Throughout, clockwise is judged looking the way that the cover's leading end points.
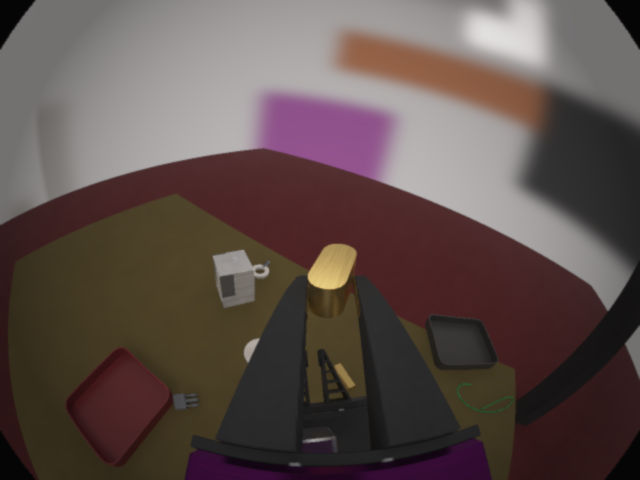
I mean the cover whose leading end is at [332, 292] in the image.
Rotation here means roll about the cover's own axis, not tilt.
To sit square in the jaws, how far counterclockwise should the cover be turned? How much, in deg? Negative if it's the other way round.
19.1
